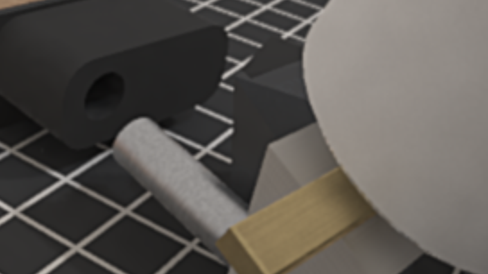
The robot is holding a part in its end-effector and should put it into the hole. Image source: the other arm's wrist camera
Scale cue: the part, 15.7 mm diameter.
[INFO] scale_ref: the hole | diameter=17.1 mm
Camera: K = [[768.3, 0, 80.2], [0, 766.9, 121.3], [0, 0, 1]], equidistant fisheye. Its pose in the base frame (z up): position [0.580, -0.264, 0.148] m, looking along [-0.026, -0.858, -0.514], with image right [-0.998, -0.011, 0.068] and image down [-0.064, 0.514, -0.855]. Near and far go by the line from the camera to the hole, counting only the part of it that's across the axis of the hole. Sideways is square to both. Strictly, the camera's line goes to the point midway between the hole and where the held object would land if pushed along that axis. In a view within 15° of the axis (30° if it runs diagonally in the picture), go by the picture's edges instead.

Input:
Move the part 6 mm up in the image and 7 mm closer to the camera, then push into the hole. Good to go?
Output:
No. That move goes the wrong way. Swing the part's back end 7° up in the image, pivoting on its tip. Move the part 6 mm up in the image and 7 mm farther from the camera. Then push it straight in.
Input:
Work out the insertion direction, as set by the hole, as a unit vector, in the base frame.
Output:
[0.63, -0.78, 0.00]
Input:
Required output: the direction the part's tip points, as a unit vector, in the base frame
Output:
[0.59, -0.80, 0.11]
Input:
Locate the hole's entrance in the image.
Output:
(104, 96)
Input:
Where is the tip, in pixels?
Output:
(134, 140)
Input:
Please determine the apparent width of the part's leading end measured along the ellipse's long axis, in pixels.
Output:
53 px
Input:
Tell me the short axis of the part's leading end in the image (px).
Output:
30 px
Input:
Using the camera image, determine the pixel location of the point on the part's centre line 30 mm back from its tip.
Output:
(200, 201)
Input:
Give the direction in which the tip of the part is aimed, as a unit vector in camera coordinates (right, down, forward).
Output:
[-0.57, -0.54, 0.62]
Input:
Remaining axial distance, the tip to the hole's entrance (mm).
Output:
25 mm
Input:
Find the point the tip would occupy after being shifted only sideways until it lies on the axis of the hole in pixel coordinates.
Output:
(157, 130)
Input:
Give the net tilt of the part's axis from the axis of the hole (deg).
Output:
7°
